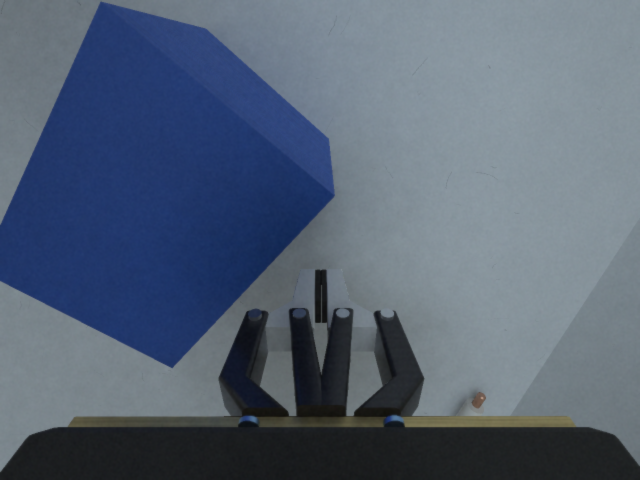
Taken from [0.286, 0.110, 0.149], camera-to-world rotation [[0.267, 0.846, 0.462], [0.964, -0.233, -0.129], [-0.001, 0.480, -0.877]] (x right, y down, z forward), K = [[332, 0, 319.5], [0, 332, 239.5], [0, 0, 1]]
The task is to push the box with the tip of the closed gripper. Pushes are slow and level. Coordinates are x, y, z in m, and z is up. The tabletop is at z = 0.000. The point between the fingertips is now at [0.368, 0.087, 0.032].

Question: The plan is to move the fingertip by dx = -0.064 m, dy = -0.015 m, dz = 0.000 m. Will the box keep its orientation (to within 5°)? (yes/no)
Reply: no

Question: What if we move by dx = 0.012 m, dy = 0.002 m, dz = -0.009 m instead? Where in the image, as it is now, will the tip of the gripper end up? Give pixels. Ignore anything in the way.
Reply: [332, 286]

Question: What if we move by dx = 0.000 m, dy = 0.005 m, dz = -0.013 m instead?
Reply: [330, 261]

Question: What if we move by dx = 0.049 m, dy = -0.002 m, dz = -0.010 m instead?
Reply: [342, 343]

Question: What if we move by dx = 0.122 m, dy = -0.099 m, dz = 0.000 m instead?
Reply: [221, 464]

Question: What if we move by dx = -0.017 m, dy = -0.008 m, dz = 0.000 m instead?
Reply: [290, 252]

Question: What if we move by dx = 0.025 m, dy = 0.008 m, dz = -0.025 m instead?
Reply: [347, 286]
